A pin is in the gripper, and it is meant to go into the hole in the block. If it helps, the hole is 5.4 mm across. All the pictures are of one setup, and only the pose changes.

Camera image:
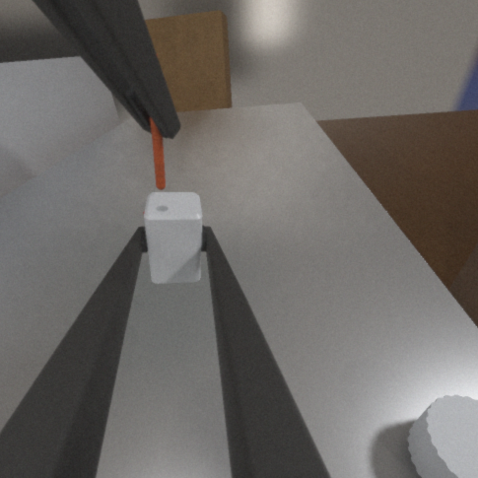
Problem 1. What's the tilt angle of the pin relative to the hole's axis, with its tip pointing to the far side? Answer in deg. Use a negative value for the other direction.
0
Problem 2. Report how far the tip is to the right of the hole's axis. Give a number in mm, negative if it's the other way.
0.1
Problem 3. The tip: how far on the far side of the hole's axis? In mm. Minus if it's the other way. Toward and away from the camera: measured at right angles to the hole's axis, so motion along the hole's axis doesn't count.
0.2
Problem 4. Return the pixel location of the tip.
(161, 189)
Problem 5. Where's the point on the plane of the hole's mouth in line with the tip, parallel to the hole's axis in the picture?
(162, 208)

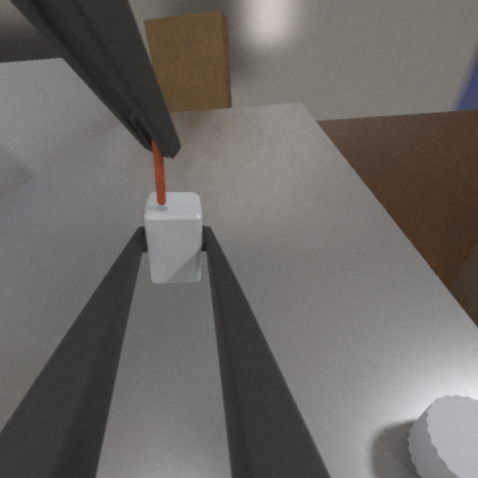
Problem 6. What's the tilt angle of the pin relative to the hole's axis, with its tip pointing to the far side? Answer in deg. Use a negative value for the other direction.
0
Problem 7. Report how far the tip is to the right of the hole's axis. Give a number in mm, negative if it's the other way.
0.0
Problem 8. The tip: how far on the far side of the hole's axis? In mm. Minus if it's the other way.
0.0
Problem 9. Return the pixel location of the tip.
(161, 204)
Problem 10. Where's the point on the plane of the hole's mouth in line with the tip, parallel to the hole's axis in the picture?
(162, 208)

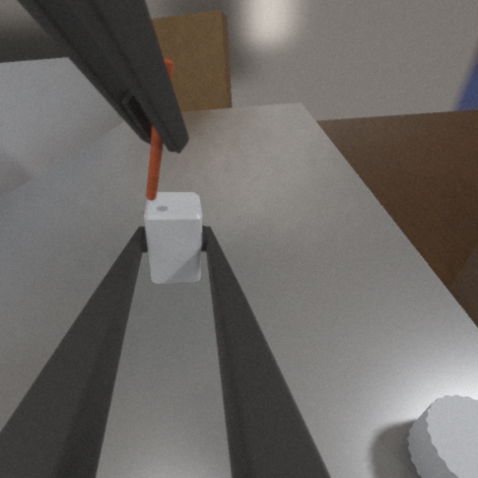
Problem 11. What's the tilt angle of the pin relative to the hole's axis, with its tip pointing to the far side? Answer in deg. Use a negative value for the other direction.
10
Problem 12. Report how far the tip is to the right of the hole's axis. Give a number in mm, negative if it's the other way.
-4.3
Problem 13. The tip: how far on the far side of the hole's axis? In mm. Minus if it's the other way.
-10.0
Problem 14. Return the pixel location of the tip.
(150, 199)
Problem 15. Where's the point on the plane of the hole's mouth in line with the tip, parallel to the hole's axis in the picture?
(152, 220)

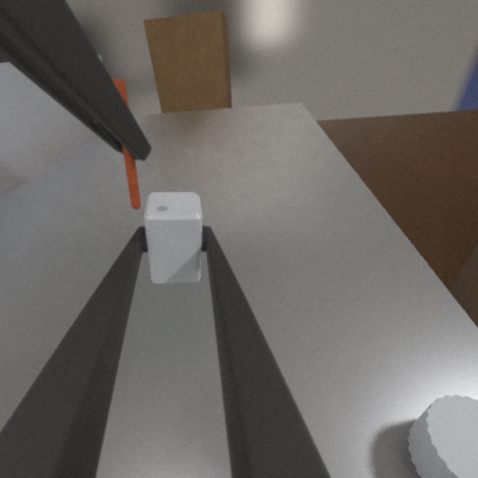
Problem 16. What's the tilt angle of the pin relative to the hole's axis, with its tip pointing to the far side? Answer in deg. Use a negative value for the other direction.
-4
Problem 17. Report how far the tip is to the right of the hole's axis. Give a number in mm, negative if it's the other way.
-10.8
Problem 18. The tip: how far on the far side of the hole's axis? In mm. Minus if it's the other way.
-1.6
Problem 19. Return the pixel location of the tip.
(136, 209)
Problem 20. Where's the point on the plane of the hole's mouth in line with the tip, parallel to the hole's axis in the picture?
(137, 211)

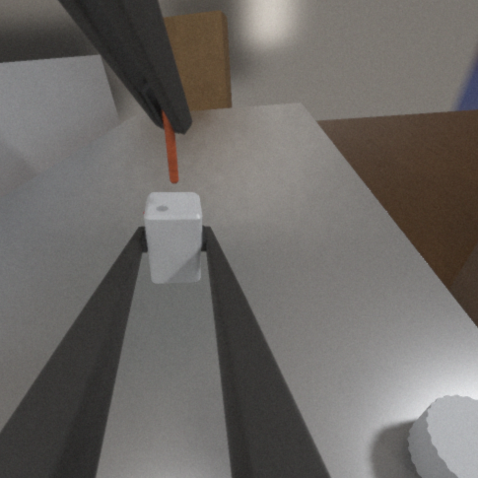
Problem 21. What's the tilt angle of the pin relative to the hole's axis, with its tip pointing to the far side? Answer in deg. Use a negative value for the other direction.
1
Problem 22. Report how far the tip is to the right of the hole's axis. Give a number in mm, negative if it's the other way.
6.1
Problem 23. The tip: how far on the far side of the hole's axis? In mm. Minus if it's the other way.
5.6
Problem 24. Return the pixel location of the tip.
(174, 183)
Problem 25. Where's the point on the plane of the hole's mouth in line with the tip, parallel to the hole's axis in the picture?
(175, 202)

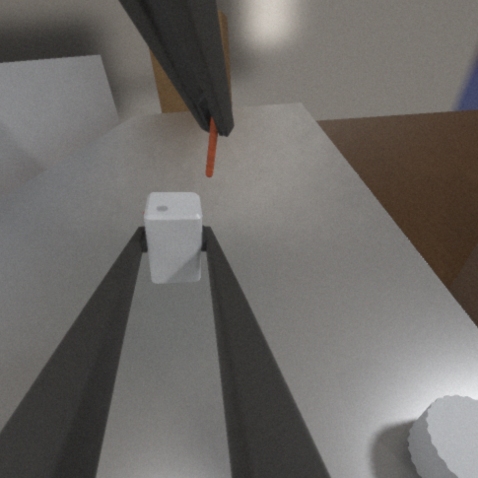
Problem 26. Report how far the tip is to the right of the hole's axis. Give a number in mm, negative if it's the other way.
22.5
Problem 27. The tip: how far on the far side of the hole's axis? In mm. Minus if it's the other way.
26.2
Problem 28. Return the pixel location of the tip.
(208, 177)
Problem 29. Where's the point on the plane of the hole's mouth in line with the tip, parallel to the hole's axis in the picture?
(208, 185)
